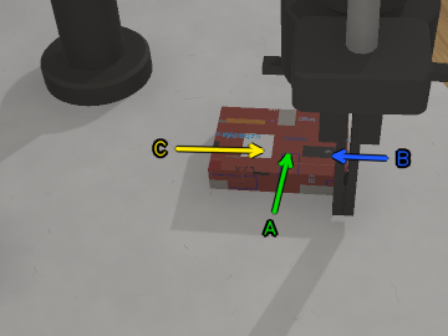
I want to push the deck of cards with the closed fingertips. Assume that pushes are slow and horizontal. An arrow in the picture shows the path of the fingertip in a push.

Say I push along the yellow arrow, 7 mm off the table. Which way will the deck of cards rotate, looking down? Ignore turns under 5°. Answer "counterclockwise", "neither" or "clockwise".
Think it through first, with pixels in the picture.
The push goes from (177, 148) to (260, 150).
In the picture, it goes mostly right.
The center of mass is at (281, 149).
The push's line passes through the center of mass.
Pushing right, through the center of mass, slides it with almost no turn.
Answer: neither
